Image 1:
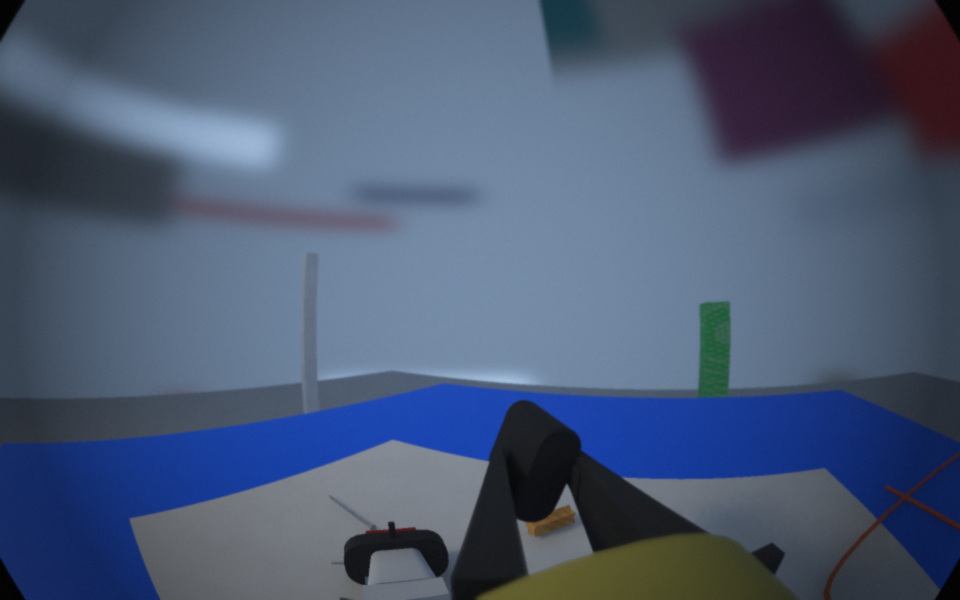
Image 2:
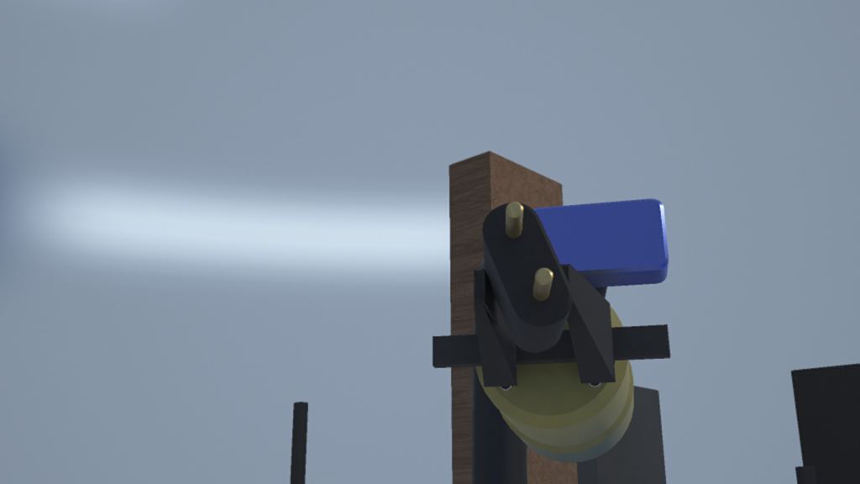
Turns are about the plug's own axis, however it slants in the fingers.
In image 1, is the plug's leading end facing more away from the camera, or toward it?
away

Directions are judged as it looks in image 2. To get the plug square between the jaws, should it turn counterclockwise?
no

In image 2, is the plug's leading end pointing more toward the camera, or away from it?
toward
